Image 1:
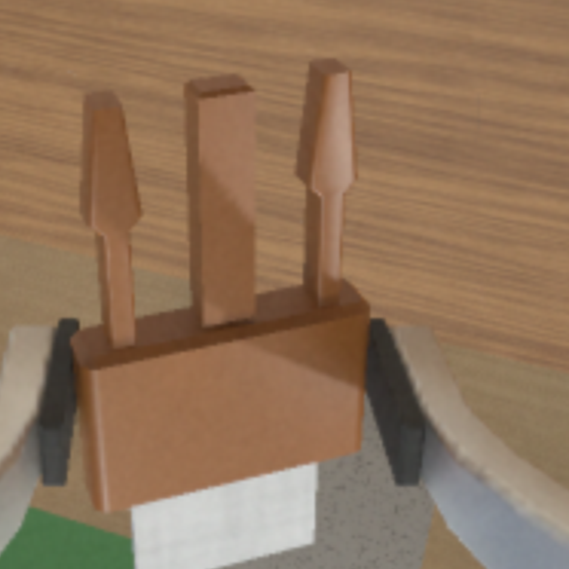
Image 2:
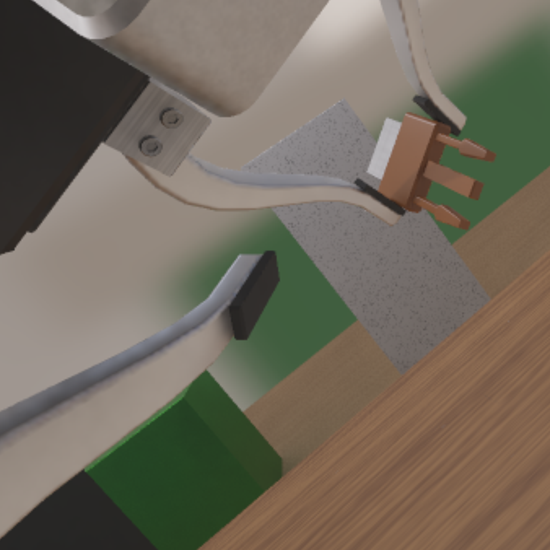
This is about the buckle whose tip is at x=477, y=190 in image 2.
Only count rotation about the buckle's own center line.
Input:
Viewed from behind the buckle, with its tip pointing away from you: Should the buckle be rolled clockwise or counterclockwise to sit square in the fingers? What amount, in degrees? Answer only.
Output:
counterclockwise, 17 deg
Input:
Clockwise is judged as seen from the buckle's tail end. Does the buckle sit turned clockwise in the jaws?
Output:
yes
